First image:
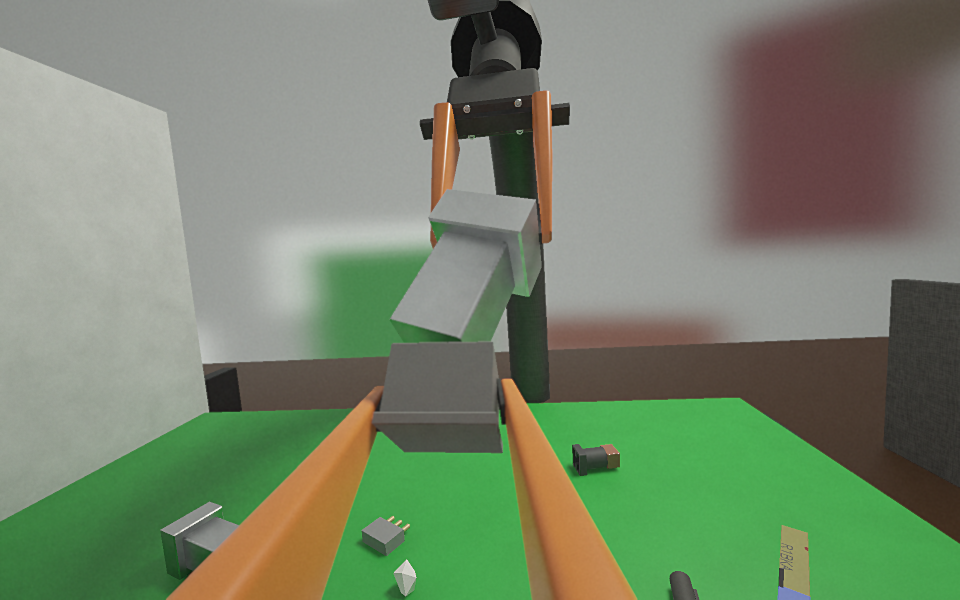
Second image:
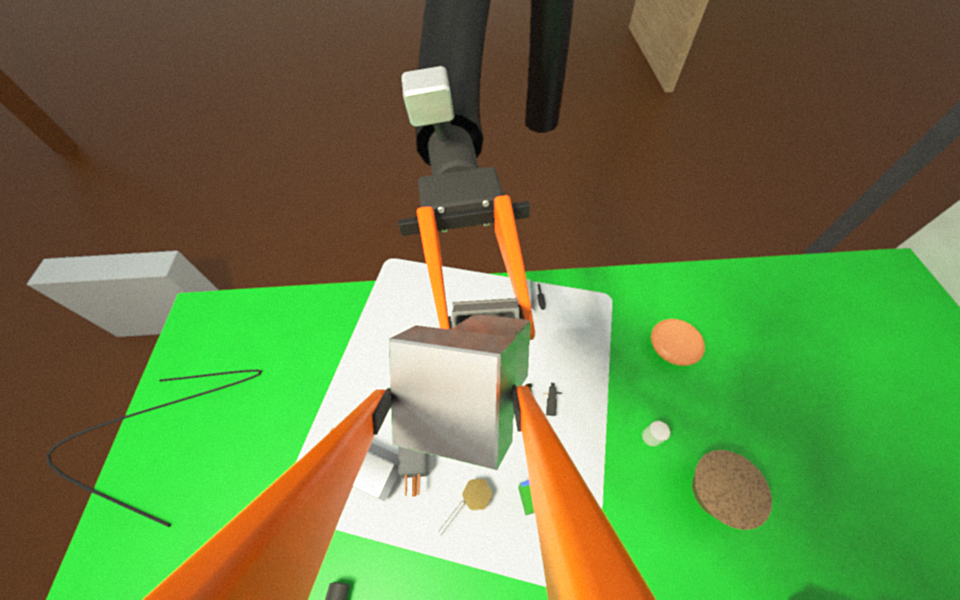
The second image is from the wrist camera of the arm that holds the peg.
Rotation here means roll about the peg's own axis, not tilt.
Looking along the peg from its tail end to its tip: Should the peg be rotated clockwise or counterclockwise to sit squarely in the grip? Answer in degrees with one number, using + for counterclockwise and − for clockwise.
3
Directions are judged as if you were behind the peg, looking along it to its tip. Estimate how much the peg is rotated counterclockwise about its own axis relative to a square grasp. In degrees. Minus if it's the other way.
-3
